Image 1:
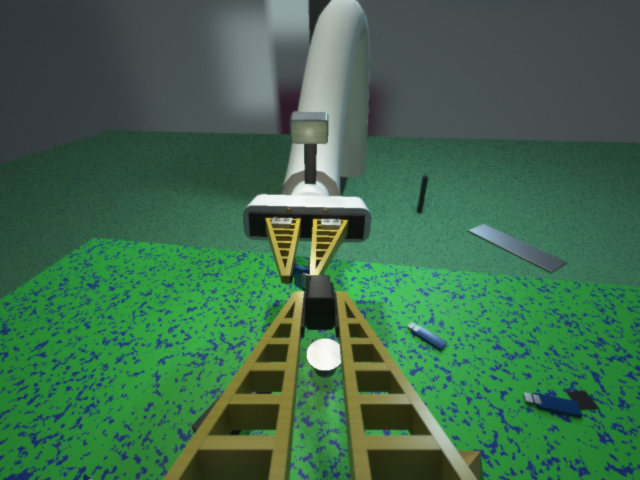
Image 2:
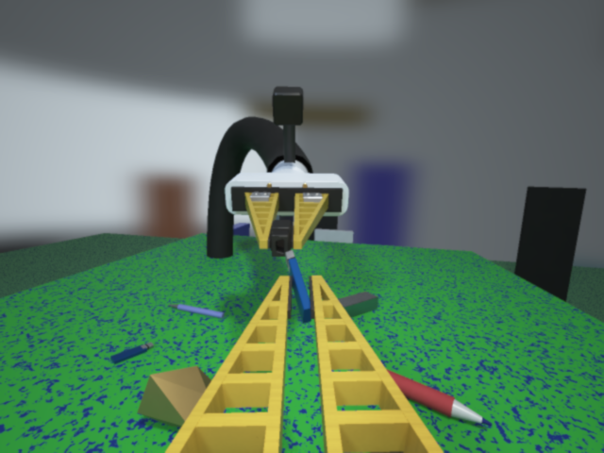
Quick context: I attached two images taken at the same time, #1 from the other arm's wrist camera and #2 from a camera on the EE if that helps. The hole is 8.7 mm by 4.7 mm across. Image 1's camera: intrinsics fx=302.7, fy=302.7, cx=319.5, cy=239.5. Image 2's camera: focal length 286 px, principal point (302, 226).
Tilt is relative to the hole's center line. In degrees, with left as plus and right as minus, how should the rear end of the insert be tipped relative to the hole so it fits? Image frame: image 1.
-14°
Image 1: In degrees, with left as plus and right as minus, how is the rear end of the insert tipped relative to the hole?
+14°
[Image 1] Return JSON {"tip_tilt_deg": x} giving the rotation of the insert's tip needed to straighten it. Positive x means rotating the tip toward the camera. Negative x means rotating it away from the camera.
{"tip_tilt_deg": -23}
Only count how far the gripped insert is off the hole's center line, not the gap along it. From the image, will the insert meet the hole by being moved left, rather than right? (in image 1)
No
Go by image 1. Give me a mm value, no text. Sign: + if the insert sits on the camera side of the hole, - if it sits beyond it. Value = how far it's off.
-1.9
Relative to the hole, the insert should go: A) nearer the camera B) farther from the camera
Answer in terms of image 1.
A
